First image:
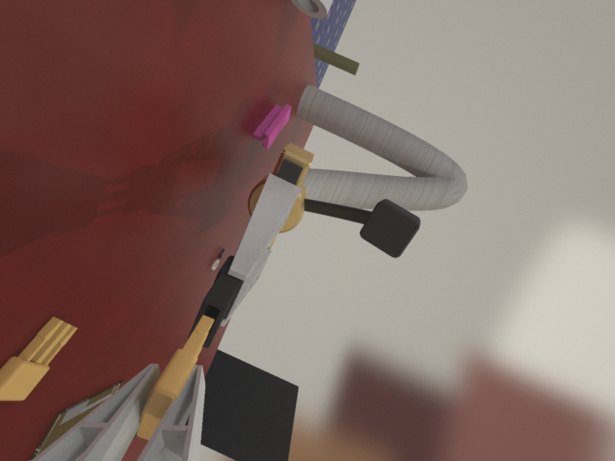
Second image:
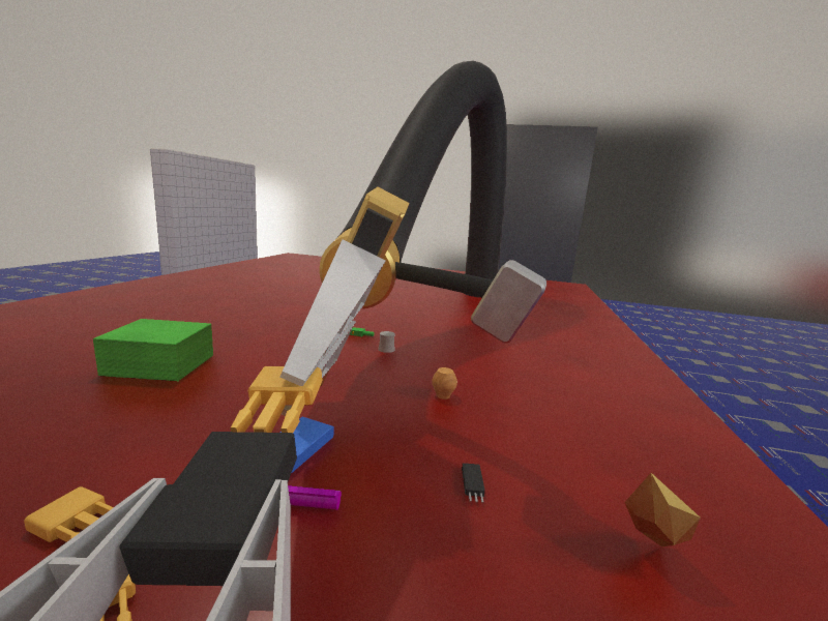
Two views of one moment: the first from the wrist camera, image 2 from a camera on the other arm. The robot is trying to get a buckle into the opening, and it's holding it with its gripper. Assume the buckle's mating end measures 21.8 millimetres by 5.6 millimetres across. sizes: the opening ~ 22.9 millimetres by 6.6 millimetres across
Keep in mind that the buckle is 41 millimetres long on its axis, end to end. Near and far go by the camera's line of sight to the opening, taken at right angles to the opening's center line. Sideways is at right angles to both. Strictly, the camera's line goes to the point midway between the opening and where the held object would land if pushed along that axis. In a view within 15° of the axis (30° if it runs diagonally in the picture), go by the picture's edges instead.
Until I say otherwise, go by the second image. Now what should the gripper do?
It's lined up and straight, so slide it straight in.

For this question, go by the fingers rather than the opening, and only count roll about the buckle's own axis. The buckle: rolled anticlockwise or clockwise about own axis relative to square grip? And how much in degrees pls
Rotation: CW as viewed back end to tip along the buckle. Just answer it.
25.8 degrees clockwise

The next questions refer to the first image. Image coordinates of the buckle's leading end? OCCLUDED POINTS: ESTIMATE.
(202, 332)

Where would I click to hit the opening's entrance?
(206, 324)

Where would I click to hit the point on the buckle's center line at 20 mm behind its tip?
(182, 367)

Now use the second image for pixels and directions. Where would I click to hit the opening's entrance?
(255, 445)

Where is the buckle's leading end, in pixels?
(259, 434)

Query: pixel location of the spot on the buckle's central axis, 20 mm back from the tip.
(278, 401)

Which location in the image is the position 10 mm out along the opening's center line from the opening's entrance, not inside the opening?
(265, 426)

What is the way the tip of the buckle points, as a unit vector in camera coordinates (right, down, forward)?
[0.00, 0.37, -0.93]

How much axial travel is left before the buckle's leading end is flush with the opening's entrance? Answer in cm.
0.52 cm

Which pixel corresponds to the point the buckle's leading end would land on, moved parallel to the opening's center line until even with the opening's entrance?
(253, 444)

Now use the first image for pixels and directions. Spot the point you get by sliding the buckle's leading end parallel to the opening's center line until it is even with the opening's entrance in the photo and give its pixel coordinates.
(206, 325)

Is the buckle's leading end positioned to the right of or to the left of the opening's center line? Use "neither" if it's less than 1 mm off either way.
neither
